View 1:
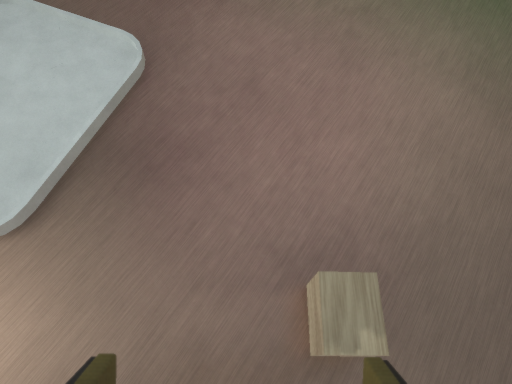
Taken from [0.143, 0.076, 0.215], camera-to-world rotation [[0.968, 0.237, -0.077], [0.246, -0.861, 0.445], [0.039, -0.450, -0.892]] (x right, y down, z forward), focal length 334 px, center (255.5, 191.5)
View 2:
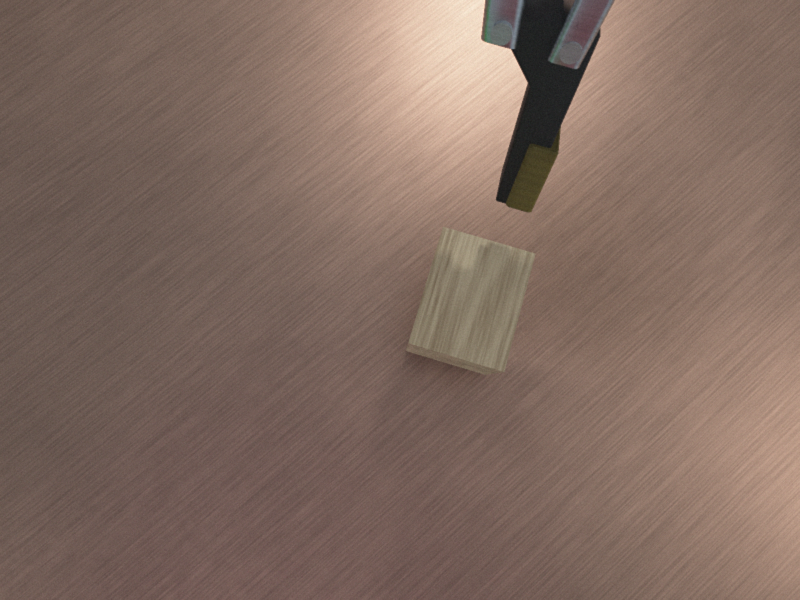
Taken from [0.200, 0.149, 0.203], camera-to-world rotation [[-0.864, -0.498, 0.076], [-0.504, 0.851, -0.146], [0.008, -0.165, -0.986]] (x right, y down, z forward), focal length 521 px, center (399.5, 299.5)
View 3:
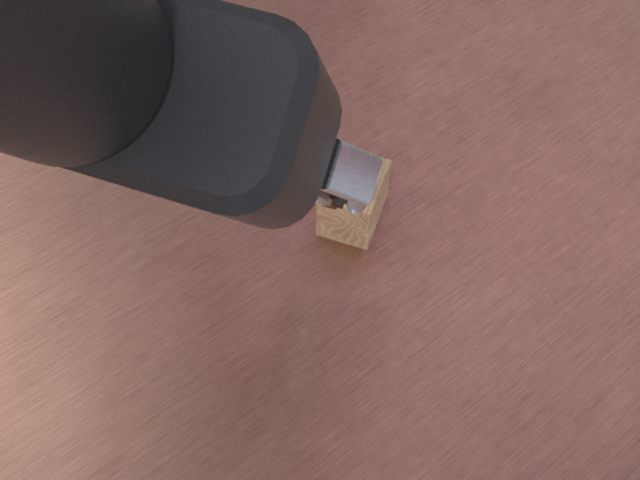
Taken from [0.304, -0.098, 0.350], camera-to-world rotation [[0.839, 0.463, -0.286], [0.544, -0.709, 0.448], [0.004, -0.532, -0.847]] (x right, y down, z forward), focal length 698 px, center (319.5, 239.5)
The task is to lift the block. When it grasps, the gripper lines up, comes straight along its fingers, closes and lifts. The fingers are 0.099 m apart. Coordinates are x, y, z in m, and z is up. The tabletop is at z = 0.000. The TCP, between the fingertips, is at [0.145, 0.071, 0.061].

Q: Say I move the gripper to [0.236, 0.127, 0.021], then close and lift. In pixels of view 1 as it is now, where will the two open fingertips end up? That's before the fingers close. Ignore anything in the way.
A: [336, 307] and [509, 311]

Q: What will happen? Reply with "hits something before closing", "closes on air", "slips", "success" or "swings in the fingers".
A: hits something before closing

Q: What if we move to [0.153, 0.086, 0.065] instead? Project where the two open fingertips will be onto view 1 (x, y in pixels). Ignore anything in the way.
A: [147, 340] and [388, 344]

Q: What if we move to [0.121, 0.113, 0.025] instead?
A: [130, 276] and [307, 280]

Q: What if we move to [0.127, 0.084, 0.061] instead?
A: [90, 329] and [324, 333]
